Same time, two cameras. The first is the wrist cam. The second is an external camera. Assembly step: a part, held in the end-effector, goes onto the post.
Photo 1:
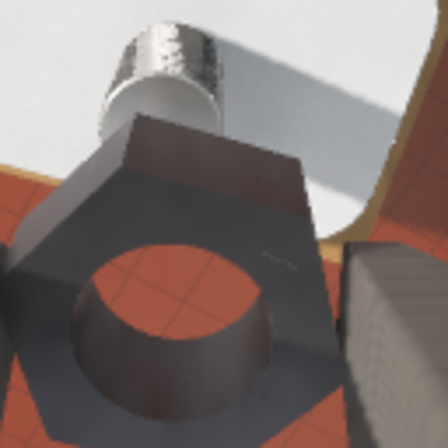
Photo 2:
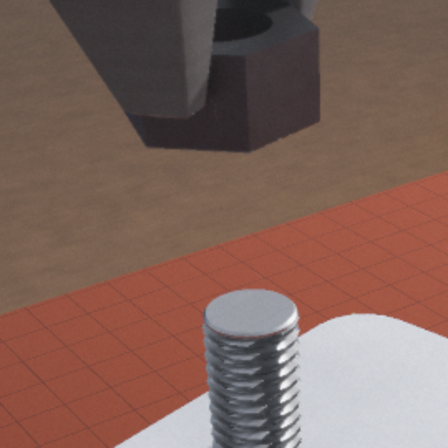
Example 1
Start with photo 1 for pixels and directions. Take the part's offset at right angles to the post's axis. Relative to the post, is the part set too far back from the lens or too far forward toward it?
Too far back from the lens, 0.7 mm.
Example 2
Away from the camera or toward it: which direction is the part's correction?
Toward the camera.
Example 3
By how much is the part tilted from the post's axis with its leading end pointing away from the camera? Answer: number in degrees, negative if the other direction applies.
0
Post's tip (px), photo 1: [160, 132]
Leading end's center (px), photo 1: [178, 262]
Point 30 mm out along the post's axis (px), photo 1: [143, 234]
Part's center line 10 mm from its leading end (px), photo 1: [173, 315]
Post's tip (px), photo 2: [250, 310]
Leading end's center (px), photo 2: [220, 118]
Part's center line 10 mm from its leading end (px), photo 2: [216, 50]
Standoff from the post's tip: 33.5 mm
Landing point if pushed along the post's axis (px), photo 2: [233, 318]
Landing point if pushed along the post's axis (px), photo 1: [188, 141]
